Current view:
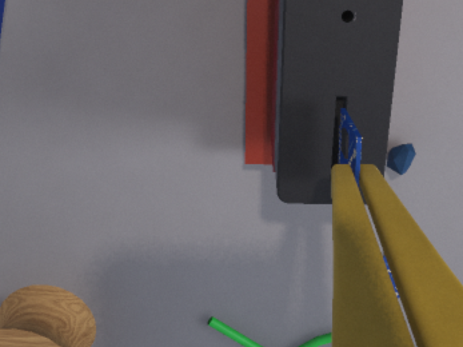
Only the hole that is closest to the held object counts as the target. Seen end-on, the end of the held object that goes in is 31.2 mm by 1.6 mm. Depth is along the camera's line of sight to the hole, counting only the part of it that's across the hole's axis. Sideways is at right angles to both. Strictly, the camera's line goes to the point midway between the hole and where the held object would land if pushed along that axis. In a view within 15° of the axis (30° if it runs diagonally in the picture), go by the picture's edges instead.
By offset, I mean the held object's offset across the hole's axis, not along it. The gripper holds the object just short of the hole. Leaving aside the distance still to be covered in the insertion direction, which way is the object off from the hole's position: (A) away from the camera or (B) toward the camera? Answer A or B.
A
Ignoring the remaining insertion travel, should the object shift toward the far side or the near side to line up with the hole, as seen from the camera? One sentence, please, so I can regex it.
It should shift toward the near side.
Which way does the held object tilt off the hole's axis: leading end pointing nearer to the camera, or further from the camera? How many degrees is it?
1° nearer
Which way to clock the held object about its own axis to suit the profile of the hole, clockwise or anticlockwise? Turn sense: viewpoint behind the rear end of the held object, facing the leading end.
Clockwise
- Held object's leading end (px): [340, 148]
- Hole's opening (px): [338, 139]
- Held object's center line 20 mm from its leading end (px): [350, 169]
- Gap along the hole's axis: 7 mm
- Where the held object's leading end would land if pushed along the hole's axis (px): [338, 142]
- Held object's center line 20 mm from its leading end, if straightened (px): [349, 169]
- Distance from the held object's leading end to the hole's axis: 1 mm
